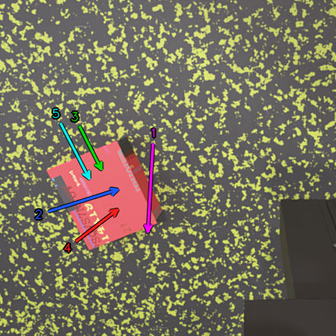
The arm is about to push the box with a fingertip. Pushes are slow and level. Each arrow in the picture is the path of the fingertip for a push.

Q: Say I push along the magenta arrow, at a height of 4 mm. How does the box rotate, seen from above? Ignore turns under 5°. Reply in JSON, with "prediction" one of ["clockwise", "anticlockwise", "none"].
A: {"prediction": "clockwise"}
